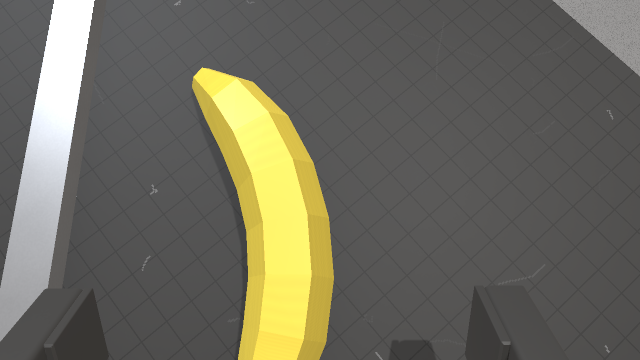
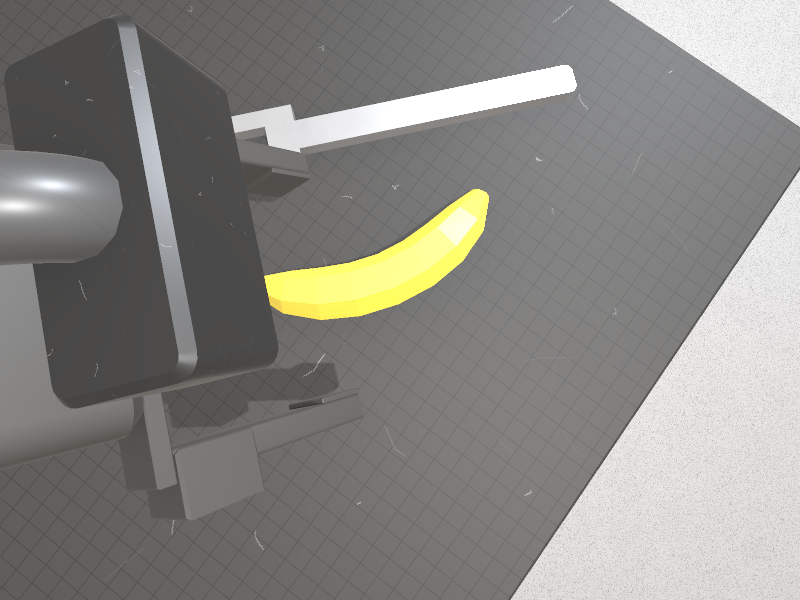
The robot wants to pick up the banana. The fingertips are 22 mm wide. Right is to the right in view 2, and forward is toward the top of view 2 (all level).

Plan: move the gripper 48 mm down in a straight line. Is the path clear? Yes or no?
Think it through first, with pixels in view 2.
Path of the gripper's tip: (317, 287) to (332, 300)
Height above the table: 47 mm to -1 mm
After 41 mm, a finger hits the table at (336, 392).
Answer: No
